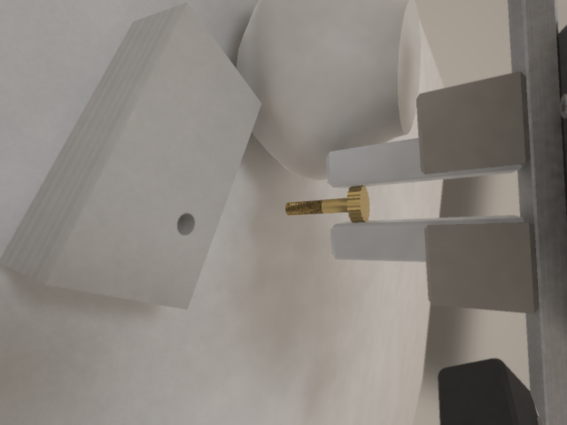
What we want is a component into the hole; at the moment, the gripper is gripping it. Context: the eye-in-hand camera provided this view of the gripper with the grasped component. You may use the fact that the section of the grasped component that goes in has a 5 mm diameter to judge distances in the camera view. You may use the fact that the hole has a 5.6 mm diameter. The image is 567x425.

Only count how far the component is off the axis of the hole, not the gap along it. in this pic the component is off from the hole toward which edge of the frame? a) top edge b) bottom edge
a
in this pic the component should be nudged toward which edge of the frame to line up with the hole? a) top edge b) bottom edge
b
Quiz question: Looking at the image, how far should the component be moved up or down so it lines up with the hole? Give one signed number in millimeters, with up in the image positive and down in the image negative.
-8 mm
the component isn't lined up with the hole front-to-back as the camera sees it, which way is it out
back, away from the camera
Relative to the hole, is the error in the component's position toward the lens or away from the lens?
Away from the lens
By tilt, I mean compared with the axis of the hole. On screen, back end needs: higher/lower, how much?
Lower, 9°
